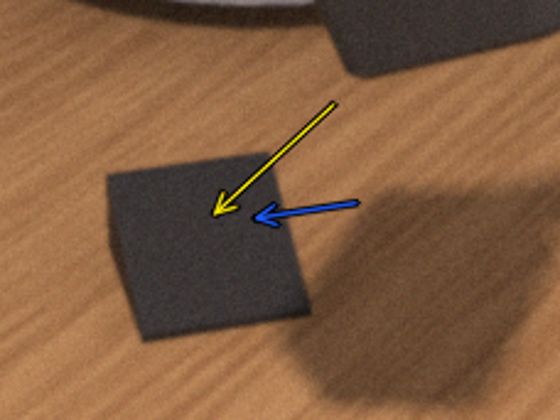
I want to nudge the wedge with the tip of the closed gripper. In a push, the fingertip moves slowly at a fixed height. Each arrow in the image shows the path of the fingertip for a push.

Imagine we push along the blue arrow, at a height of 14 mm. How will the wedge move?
It slides along with almost no turn.
